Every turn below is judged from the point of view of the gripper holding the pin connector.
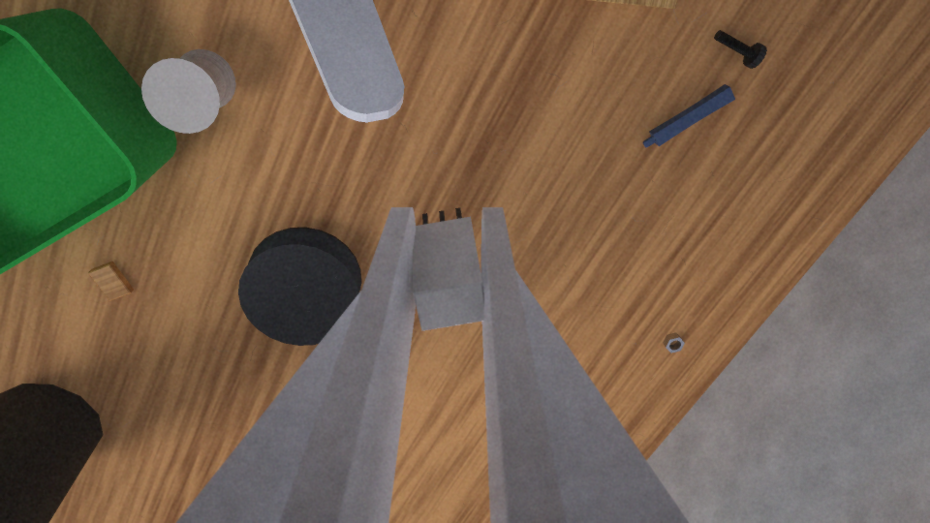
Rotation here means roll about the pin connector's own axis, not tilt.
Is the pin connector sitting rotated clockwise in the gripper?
No
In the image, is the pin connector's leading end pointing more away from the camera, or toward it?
Away
